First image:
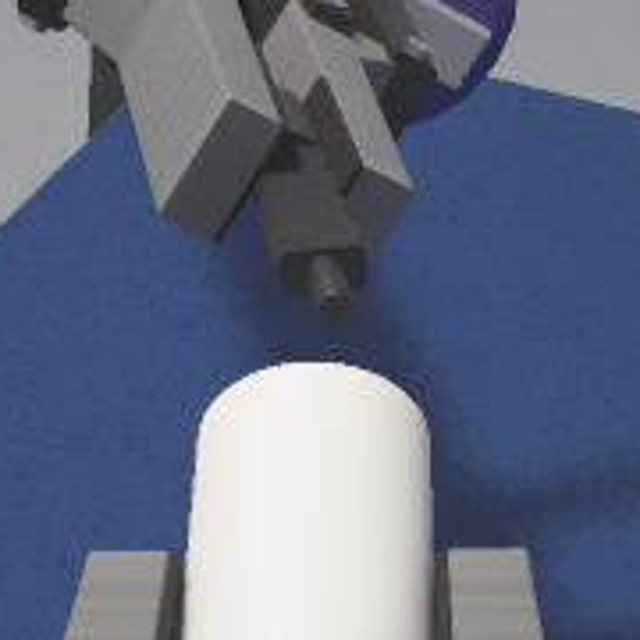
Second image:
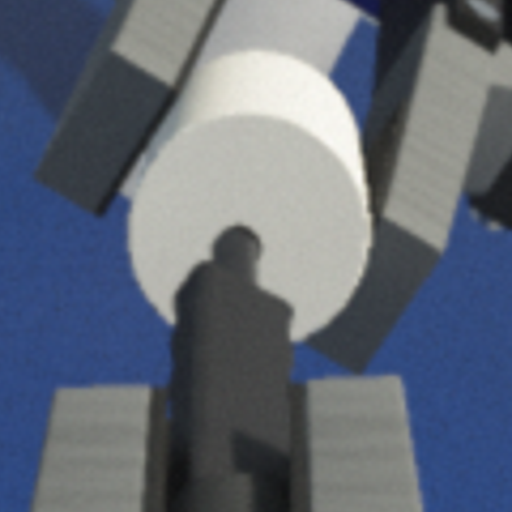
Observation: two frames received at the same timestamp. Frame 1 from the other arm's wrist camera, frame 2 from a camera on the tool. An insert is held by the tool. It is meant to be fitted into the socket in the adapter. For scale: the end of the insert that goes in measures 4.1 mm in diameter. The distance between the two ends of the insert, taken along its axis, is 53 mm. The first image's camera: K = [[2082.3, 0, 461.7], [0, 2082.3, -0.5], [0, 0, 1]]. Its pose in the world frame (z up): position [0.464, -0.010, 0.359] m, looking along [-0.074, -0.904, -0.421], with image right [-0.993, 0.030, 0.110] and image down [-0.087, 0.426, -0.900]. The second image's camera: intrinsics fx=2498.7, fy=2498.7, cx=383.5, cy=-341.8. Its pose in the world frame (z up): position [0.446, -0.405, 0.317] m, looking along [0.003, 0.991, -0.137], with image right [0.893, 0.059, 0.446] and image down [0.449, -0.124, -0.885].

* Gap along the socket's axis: 0.0176 m
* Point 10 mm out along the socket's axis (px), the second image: (235, 272)
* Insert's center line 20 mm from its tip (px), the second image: (231, 382)
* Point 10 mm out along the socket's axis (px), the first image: (317, 383)
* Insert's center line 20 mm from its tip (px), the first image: (308, 229)
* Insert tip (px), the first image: (336, 309)
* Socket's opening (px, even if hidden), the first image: (314, 456)
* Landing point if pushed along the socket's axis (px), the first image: (333, 433)
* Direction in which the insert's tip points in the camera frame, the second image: [-0.05, -0.31, 0.95]
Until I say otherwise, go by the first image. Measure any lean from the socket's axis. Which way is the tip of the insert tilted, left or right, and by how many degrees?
Right, 10 degrees
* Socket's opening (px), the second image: (237, 248)
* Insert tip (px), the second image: (234, 249)
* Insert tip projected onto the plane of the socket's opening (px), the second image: (238, 208)
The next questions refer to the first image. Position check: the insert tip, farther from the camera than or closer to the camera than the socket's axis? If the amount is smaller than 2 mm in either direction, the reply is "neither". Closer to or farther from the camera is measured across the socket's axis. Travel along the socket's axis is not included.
Closer
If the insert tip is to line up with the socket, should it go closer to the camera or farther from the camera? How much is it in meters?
0.0033 m farther
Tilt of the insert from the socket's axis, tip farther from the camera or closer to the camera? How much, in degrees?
16 degrees closer
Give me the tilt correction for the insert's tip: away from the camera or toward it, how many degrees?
Away from the camera, 16°
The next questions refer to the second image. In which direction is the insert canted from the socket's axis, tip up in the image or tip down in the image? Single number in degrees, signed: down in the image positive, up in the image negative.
-19
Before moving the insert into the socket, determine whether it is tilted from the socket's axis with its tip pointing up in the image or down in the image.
Up
